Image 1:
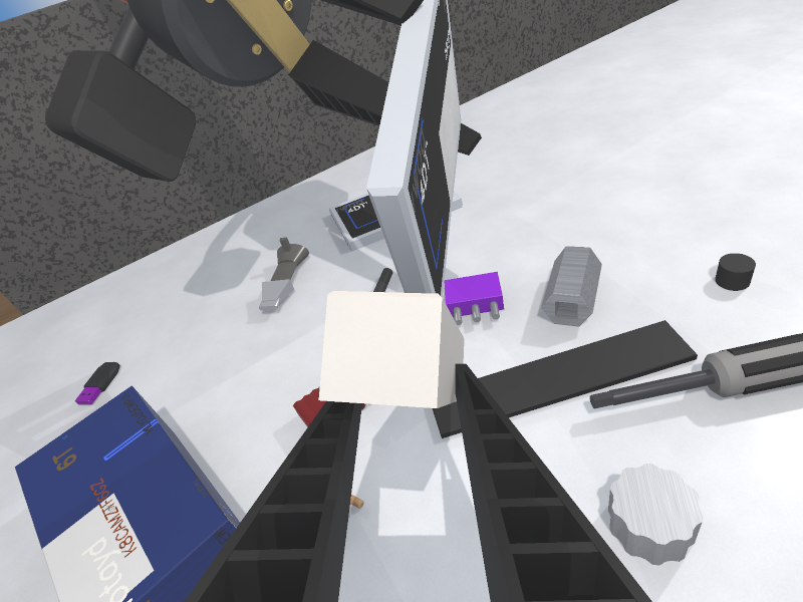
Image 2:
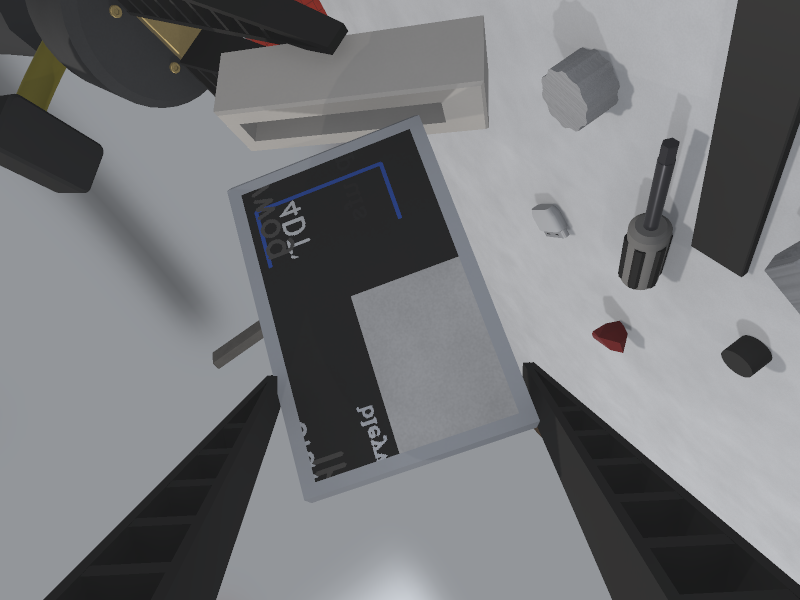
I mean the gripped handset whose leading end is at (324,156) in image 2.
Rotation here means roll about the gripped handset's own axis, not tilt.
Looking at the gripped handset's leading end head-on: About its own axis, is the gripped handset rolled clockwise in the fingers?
yes
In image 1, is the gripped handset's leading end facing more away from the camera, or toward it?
toward
